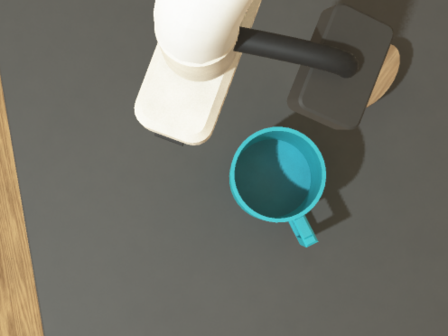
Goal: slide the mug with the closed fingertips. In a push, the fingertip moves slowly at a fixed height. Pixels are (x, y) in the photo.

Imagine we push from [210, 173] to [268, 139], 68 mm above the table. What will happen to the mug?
It slides, and turns clockwise by about 45° (seen from above).
